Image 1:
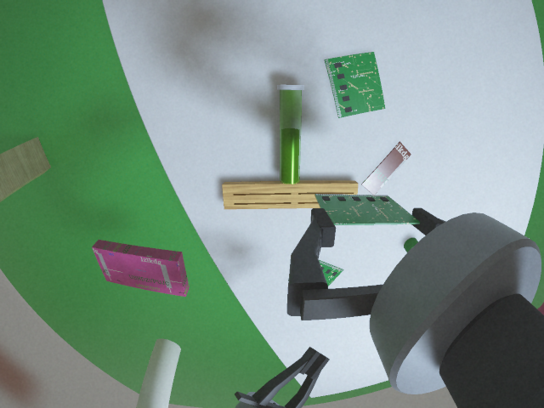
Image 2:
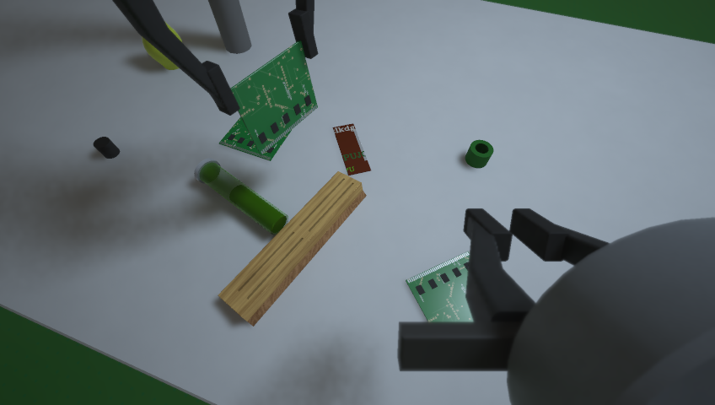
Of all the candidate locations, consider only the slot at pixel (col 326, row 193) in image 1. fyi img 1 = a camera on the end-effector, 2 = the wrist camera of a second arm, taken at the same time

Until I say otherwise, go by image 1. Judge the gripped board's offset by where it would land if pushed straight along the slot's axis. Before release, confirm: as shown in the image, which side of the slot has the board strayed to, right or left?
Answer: Right

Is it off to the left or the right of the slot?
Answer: right

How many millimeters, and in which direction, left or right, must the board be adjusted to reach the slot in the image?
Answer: 6.4 mm, left

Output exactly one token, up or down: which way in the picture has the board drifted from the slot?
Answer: up

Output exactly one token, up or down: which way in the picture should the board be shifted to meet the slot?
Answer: down
